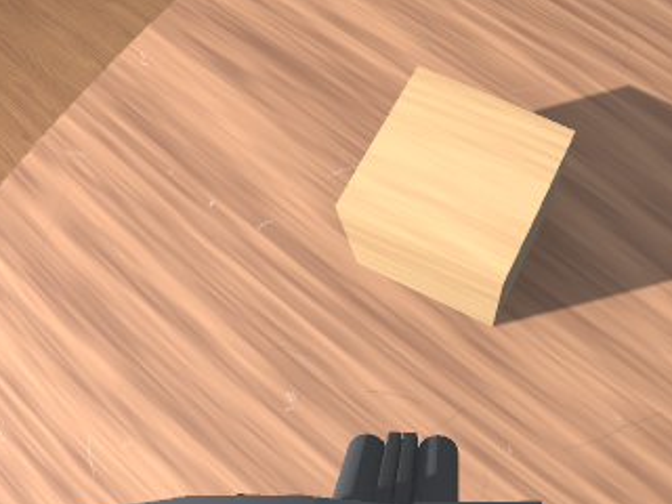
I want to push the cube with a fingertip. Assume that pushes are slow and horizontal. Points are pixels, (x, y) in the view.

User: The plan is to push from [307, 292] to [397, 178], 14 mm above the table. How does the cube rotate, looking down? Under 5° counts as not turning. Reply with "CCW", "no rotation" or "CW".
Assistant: CW
